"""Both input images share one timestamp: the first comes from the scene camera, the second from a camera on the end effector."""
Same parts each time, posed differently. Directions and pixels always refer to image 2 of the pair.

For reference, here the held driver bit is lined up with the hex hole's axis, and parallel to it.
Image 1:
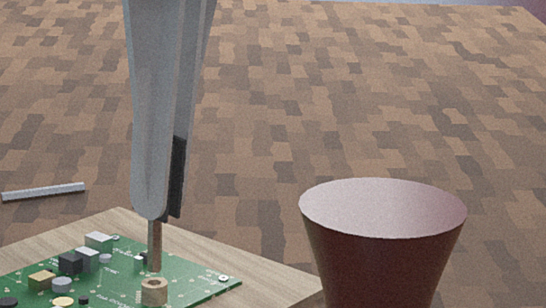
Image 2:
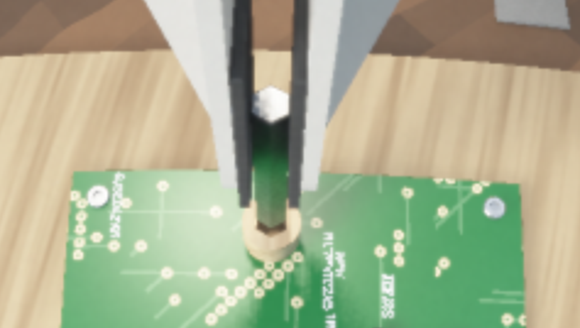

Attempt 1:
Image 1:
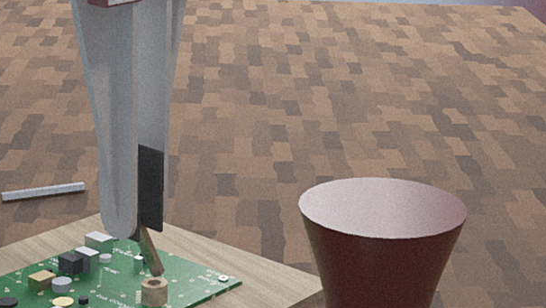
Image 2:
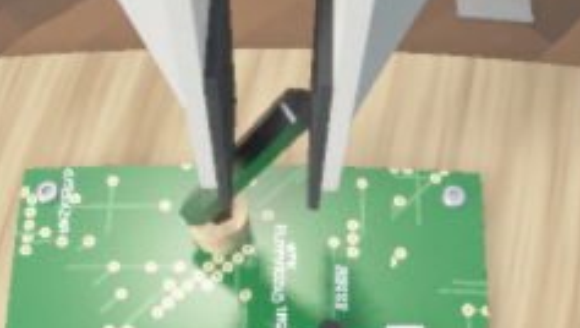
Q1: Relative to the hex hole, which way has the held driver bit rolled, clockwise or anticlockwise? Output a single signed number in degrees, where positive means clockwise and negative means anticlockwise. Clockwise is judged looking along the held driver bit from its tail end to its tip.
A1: +19.6
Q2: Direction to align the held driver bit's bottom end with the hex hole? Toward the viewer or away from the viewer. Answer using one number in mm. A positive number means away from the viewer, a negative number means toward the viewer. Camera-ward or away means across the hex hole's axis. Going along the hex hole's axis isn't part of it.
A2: +1
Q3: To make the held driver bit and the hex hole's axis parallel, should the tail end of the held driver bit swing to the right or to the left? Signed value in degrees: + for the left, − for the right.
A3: +23.7
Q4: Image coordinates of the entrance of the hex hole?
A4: x=217, y=209
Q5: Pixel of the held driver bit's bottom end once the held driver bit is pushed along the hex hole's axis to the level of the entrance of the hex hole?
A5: x=195, y=218

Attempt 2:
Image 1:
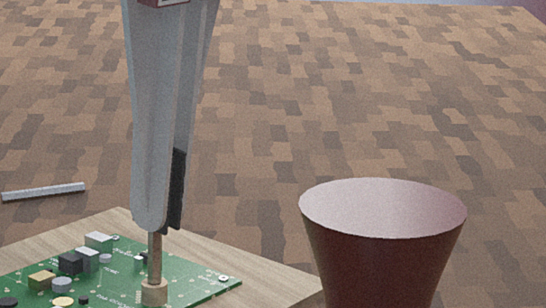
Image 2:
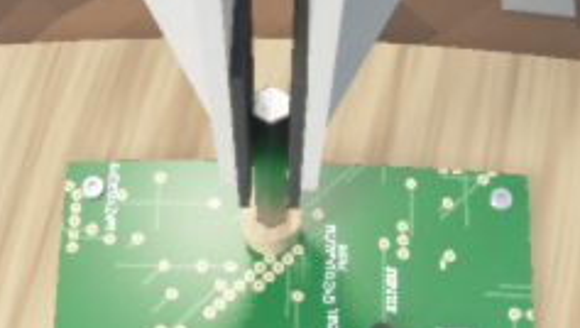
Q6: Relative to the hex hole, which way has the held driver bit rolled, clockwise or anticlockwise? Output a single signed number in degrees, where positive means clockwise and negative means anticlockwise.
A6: 0.0
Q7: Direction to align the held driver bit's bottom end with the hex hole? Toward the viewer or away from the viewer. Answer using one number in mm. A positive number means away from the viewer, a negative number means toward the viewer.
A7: 0
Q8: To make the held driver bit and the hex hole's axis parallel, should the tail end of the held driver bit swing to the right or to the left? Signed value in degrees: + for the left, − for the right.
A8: +0.1
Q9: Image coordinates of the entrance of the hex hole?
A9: x=271, y=212
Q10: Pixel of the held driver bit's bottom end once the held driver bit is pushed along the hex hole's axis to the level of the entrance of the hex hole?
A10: x=271, y=212
